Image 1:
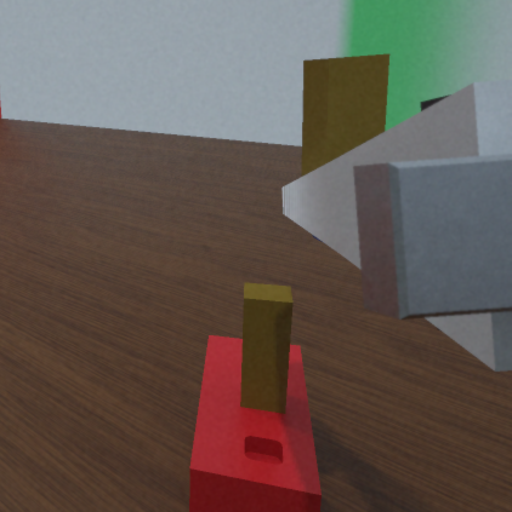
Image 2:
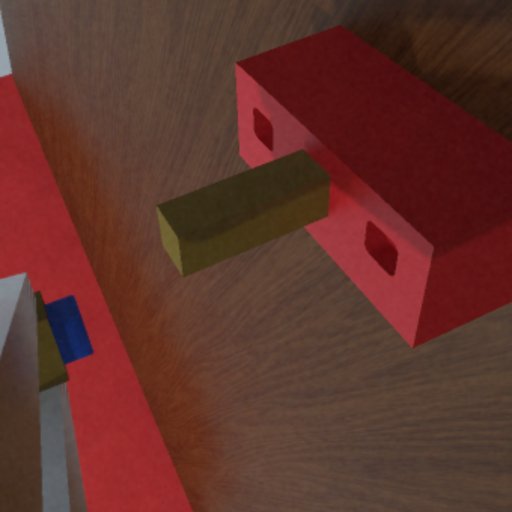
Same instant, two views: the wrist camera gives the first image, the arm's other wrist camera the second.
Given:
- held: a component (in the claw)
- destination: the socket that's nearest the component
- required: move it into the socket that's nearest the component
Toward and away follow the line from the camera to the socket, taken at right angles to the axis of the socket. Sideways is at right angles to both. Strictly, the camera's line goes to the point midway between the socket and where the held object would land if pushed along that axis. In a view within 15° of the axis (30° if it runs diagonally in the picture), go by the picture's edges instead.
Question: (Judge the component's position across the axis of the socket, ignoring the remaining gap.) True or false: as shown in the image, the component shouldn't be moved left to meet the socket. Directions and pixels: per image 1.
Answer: False
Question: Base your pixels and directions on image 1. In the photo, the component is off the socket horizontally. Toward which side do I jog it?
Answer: The left side
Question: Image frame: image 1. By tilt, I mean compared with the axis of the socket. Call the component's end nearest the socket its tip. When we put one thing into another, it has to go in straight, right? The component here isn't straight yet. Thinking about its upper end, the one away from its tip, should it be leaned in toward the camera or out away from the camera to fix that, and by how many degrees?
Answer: In toward the camera, 4 degrees.
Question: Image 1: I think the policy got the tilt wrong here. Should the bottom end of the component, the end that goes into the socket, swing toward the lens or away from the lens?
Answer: away
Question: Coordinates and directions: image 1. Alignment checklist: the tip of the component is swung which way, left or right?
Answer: right
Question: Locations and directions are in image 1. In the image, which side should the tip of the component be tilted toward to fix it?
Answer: Left
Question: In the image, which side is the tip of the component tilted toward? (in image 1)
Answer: Right
